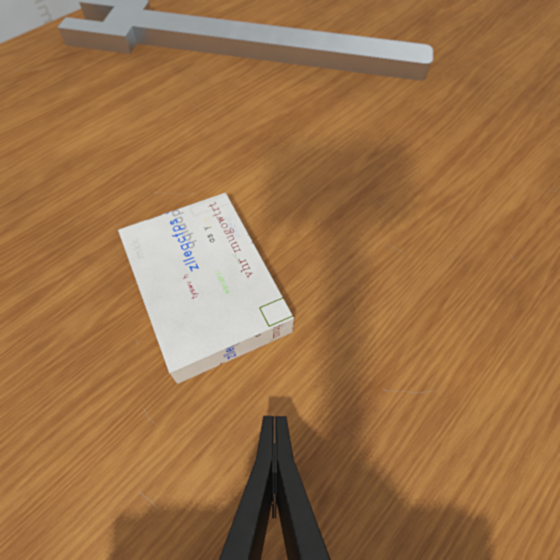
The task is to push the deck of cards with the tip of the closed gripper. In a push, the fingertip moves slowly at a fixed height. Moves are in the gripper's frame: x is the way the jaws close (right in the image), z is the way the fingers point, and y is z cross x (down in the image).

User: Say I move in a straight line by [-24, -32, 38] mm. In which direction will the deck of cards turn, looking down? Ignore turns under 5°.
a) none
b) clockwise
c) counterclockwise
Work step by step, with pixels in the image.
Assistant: The push goes from [274, 437] to [225, 328].
In the image, it goes mostly up.
The center of mass is at [203, 280].
The push's line passes through the center of mass.
Pushing up, through the center of mass, slides it with almost no turn.
Answer: a

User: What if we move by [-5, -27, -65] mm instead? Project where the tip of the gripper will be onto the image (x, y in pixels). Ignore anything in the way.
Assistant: [254, 531]
